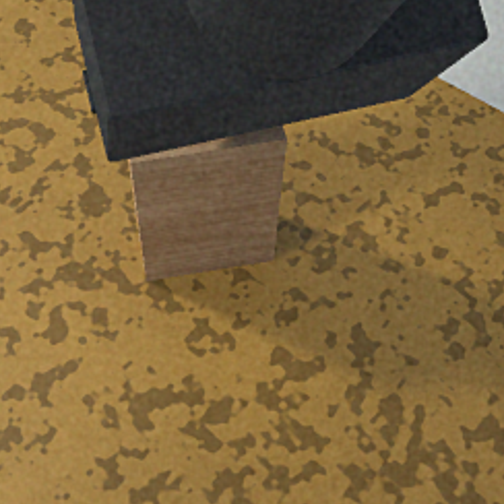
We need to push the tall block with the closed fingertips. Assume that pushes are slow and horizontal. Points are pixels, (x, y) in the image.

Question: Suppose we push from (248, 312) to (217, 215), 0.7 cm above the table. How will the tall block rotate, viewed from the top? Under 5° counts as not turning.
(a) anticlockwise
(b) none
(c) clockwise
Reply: a
